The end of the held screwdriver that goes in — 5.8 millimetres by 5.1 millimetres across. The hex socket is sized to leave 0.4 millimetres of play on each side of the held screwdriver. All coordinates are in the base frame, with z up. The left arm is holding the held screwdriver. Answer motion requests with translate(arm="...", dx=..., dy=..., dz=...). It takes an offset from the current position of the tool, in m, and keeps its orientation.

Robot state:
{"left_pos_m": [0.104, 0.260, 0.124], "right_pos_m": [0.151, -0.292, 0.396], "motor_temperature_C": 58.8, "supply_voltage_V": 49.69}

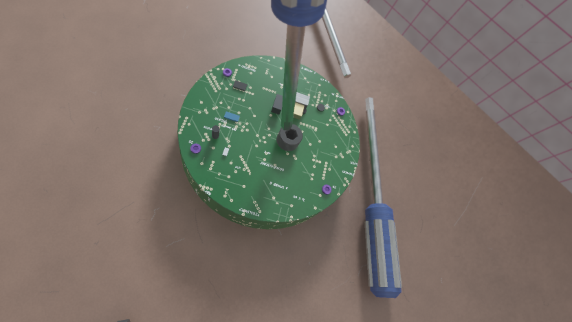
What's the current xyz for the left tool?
[0.104, 0.260, 0.124]
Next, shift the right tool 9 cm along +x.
translate(arm="right", dx=0.090, dy=0.000, dz=0.000)
